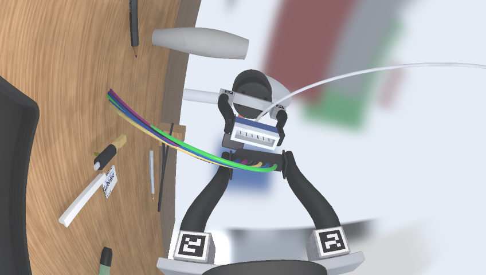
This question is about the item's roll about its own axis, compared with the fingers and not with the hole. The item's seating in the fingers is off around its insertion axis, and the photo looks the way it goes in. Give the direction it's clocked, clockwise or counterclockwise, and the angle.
clockwise, 6°
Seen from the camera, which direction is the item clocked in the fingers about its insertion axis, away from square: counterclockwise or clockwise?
clockwise
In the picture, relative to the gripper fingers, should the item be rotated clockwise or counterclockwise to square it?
It should be rotated counterclockwise.
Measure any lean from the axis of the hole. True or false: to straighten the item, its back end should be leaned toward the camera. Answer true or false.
false
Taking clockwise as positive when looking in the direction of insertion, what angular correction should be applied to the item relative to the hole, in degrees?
12°
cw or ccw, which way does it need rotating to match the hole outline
cw
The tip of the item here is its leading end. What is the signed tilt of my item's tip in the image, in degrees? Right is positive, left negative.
8°
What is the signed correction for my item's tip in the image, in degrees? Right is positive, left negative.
-8°
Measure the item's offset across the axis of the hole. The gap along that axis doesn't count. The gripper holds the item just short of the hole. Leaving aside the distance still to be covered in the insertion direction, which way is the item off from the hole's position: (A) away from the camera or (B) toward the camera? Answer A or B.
A
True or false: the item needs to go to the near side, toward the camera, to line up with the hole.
True
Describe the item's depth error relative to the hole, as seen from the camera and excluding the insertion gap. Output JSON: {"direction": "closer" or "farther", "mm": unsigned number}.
{"direction": "farther", "mm": 3.8}
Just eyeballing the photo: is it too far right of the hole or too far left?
It's too far right.
